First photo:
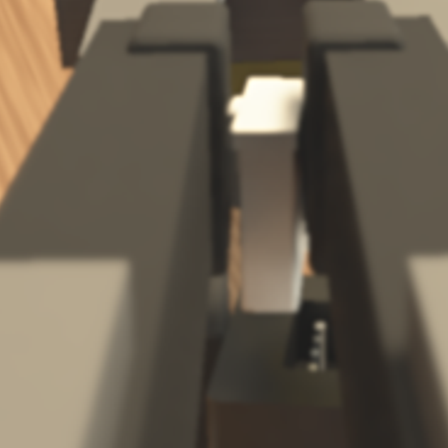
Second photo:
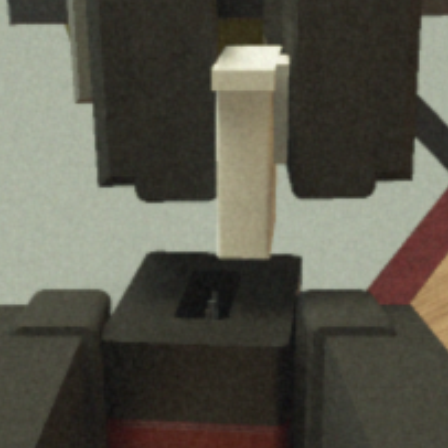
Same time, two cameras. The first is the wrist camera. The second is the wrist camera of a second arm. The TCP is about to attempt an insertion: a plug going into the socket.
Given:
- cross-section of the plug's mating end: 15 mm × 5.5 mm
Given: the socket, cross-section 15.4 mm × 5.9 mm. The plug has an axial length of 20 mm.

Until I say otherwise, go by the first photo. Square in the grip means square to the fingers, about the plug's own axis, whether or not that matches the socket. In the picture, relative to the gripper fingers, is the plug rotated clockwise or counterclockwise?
It's rotated clockwise.

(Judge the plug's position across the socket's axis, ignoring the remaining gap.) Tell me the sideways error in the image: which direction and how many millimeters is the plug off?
Left, 4 mm

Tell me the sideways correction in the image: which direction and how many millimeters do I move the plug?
Right, 4 mm
